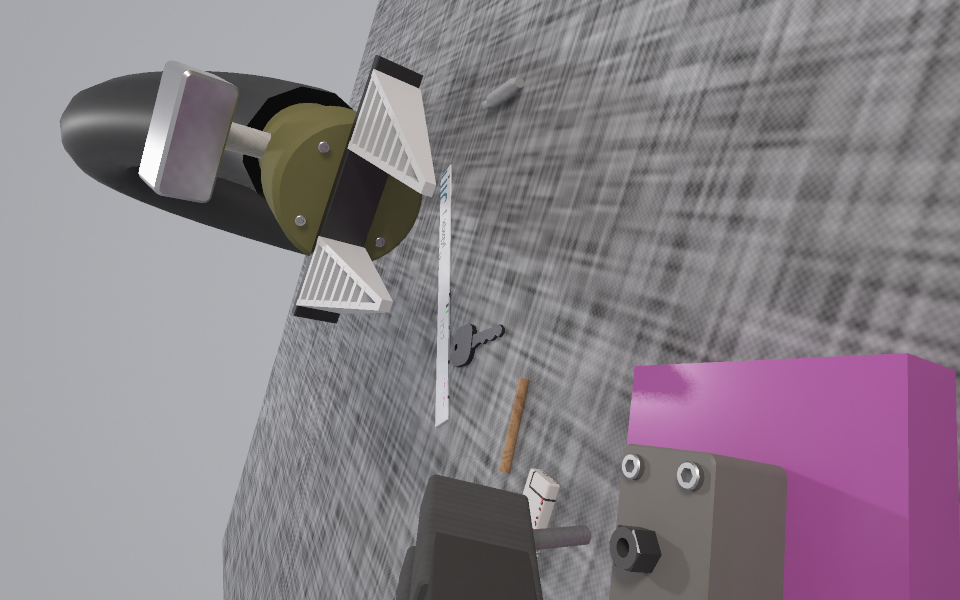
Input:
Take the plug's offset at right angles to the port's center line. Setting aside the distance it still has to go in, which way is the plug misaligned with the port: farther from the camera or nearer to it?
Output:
Nearer
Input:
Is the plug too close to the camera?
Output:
Yes.
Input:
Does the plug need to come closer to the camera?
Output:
No.
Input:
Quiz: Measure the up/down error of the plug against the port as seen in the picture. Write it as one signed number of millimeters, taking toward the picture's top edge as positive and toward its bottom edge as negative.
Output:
+2 mm
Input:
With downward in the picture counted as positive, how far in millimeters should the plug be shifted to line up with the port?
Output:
+2 mm
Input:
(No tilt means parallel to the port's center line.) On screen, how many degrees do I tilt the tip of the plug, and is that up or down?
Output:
8°, down
